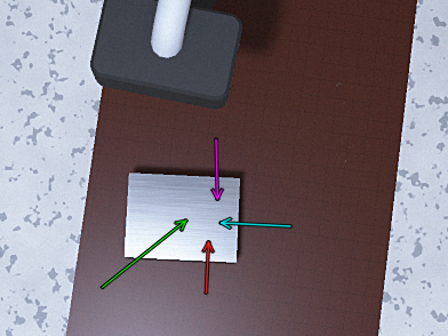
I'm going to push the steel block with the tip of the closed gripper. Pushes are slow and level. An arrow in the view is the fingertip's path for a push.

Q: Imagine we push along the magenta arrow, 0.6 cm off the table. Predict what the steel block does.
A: It slides, and turns clockwise by about 15° (seen from above).
